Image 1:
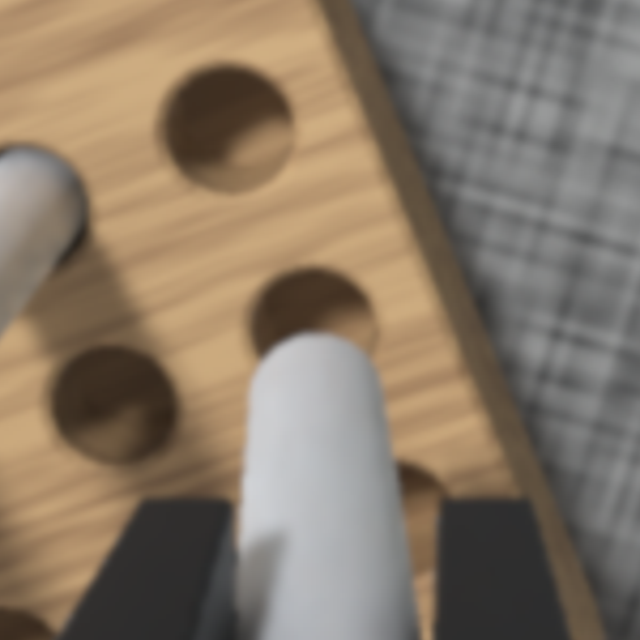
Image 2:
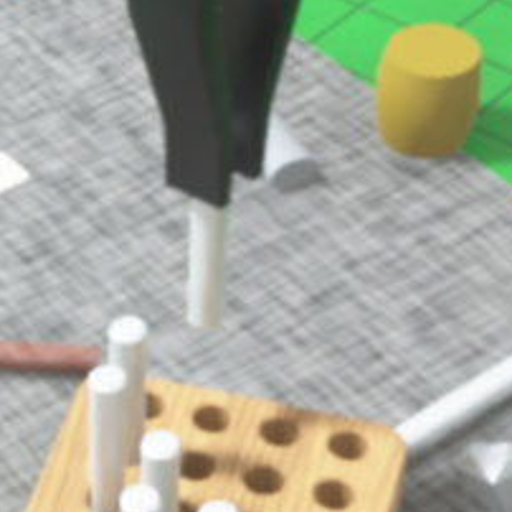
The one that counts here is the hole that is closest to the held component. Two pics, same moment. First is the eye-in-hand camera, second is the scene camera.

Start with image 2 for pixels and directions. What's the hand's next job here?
Swing the held component's rear end 6° nearer to the camera, pivoting on its leading end. Shift the held component 4 mm to the right and 6 mm nearer to the camera. Then guide it straight in.
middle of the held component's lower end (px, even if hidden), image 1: (316, 395)
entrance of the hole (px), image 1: (313, 334)
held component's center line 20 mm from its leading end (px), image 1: (320, 473)
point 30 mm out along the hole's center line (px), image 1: (287, 444)
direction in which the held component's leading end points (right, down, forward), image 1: [-0.07, -0.15, 0.99]
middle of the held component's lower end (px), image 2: (205, 321)
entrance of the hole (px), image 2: (212, 417)
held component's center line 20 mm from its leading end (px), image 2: (207, 268)
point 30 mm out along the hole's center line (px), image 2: (216, 348)
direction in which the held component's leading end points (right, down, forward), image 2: [0.05, 0.77, 0.64]
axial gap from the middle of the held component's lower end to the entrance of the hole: 35 mm
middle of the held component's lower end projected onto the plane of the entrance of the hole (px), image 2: (201, 403)
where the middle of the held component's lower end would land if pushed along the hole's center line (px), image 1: (343, 272)
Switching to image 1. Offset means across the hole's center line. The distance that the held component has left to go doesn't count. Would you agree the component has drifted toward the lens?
Yes
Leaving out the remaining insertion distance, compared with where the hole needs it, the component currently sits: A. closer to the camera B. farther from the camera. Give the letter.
A
